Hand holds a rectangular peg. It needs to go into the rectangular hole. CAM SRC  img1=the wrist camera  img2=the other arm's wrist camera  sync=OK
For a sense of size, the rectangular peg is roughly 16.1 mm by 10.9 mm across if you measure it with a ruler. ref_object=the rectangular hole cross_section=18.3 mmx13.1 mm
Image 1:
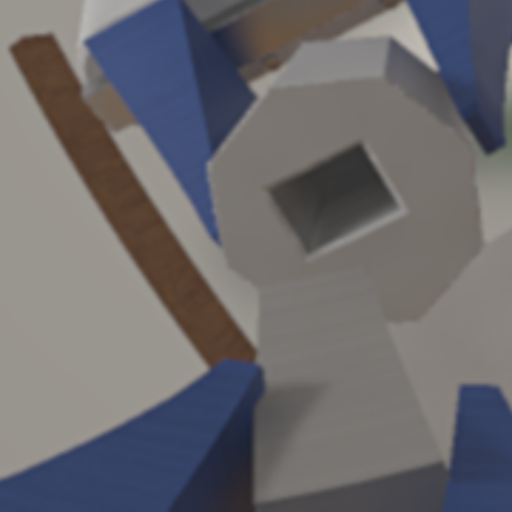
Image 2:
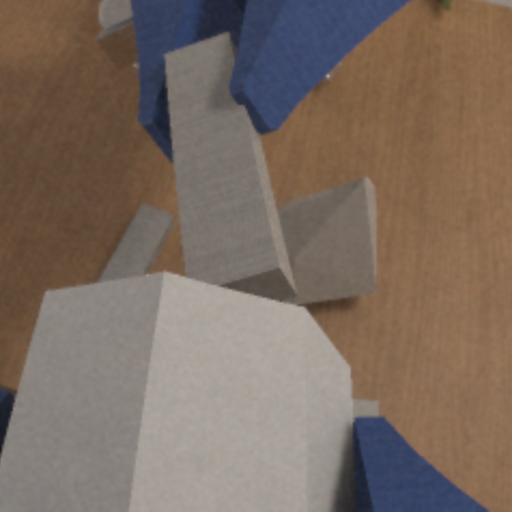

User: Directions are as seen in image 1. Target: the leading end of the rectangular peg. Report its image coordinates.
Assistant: [320, 309]
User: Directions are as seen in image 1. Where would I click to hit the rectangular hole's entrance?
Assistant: [333, 201]
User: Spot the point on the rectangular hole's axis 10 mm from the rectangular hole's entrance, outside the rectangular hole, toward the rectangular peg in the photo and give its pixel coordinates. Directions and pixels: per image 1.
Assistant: [328, 222]
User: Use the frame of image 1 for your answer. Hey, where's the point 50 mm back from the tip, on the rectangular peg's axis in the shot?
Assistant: [350, 459]
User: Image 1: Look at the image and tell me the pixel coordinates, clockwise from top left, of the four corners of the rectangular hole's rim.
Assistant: [266, 191], [361, 144], [401, 210], [307, 256]
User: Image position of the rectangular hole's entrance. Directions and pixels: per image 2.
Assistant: [190, 355]
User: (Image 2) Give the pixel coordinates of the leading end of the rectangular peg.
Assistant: [244, 295]
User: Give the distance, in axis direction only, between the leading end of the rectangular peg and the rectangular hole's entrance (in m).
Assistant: 0.0176 m
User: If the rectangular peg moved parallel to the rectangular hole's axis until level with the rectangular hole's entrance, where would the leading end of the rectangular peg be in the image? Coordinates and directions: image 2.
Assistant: [238, 386]
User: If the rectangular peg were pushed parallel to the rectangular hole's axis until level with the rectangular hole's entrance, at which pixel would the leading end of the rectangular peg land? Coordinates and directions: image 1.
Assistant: [330, 264]
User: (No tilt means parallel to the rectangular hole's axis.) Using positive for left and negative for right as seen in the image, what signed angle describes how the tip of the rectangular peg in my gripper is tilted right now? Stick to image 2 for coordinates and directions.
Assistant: -12°
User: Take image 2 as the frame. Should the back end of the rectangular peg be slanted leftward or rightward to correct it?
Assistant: It should be slanted rightward.
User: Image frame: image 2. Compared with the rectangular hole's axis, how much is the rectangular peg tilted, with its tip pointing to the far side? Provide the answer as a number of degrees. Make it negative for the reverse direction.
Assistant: 2
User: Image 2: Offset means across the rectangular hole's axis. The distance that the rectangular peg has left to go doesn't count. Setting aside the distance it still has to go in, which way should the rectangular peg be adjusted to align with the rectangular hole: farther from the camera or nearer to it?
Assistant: Nearer
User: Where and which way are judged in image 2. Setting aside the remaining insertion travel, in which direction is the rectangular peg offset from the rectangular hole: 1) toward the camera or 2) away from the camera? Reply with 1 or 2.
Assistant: 2
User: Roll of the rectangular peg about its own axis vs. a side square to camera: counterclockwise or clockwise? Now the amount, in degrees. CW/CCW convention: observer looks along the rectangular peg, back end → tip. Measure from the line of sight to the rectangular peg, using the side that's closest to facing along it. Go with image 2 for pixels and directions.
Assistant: Clockwise, 14°
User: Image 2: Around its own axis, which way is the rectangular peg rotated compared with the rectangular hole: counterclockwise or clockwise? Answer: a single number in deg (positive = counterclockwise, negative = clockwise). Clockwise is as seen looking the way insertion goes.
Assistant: -17
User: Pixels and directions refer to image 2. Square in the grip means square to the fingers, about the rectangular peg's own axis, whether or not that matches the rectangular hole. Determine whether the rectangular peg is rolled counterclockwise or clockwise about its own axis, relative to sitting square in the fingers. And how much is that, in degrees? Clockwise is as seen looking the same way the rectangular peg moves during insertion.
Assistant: Counterclockwise, 15°
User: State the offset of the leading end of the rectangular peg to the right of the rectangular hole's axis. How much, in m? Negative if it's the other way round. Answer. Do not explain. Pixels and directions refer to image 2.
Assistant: 0.0075
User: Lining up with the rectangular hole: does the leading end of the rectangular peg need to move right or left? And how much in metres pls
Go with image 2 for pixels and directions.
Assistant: Left, 0.0075 m
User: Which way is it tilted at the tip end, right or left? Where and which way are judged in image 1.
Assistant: left
